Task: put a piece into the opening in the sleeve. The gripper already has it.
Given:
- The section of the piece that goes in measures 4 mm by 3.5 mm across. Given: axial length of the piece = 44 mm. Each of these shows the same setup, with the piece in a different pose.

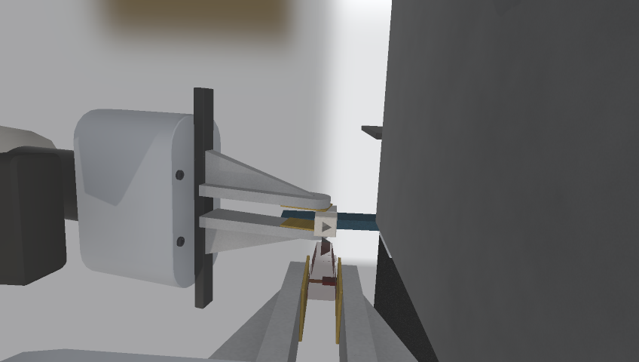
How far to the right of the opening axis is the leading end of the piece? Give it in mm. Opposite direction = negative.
0.0
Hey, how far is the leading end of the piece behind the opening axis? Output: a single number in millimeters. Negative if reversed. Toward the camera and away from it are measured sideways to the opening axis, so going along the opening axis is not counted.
0.0
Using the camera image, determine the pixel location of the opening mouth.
(325,227)
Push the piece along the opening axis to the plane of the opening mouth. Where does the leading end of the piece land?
(325,227)
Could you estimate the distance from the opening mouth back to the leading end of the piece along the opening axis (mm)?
18.8 mm

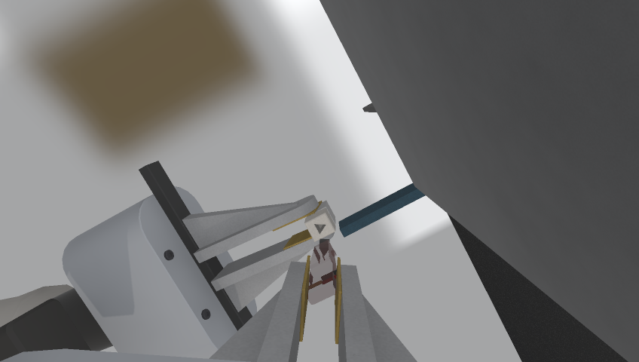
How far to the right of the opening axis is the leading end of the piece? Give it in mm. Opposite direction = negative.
2.4
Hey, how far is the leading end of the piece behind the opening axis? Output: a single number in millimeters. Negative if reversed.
3.5
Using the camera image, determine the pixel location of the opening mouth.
(320,227)
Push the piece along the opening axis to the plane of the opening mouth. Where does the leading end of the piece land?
(324,236)
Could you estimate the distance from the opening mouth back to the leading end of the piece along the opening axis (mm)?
6.4 mm

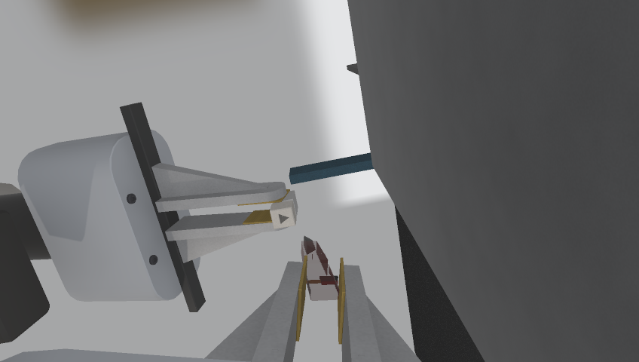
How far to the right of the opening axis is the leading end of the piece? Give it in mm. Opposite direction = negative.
11.2
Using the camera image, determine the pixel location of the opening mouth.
(282,218)
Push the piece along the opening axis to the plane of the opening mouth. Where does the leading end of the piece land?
(307,219)
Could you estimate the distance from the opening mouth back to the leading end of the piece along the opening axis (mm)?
19.6 mm

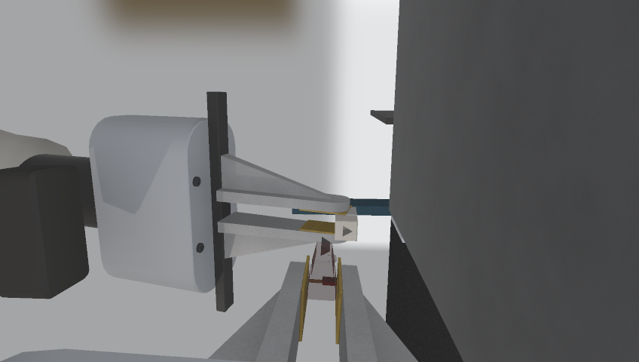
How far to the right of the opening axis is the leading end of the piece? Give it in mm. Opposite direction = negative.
-9.0
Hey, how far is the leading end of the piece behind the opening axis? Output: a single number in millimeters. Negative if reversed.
-1.4
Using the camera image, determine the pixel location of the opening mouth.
(346,231)
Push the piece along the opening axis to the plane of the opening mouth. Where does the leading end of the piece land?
(326,227)
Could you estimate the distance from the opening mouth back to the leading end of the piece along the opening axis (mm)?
16.2 mm

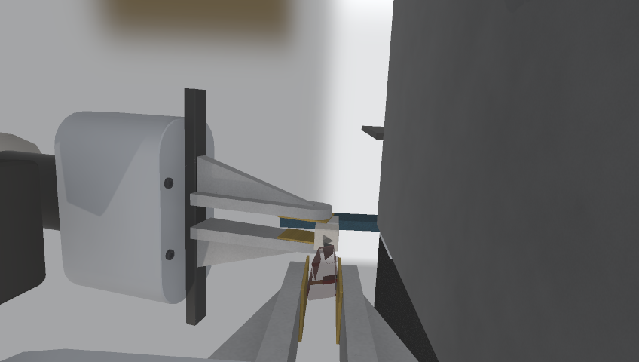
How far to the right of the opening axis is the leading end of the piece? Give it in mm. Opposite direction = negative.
0.9
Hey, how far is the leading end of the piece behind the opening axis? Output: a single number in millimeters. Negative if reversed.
0.8
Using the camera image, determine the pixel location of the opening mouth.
(326,240)
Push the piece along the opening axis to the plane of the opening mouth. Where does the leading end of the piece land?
(328,242)
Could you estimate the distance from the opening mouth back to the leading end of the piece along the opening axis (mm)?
4.4 mm
